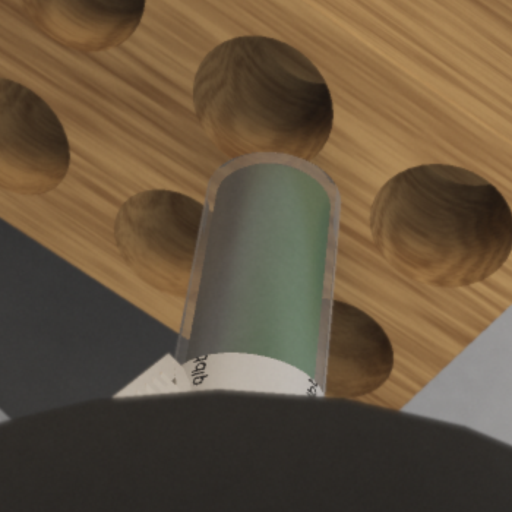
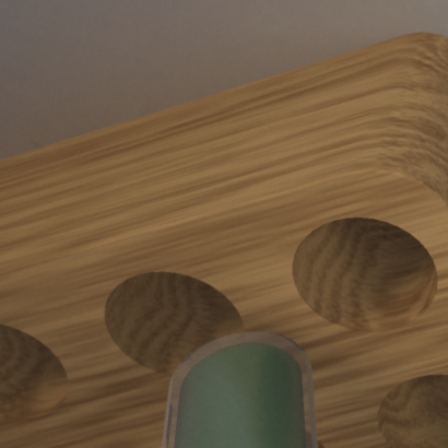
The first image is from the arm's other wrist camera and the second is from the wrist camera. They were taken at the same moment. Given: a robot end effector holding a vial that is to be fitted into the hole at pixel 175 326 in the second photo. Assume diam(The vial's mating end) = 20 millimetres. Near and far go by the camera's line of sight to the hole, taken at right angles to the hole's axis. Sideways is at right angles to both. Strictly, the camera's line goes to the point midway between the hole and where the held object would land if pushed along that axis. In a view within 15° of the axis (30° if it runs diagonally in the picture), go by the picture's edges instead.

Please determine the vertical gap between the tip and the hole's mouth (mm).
4.2 mm

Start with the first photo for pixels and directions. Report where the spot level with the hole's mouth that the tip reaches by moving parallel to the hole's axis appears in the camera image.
(282, 181)

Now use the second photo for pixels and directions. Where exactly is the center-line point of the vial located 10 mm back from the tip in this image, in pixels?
(241, 435)

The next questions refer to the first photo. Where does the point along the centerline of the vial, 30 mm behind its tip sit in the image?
(250, 365)

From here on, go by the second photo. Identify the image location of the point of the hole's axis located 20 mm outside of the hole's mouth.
(104, 446)

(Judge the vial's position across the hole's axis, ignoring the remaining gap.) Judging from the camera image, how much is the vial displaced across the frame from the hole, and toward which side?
12.4 mm toward the right

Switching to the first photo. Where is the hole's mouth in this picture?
(261, 106)

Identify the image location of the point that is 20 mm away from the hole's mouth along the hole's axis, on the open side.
(214, 174)

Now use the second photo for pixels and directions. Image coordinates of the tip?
(242, 377)

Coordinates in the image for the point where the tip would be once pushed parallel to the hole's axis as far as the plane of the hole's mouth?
(252, 354)

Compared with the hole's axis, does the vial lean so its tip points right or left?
left

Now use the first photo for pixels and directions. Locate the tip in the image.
(274, 195)

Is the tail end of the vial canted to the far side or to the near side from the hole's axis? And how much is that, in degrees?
far side, 9°

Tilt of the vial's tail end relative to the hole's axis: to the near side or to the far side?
far side
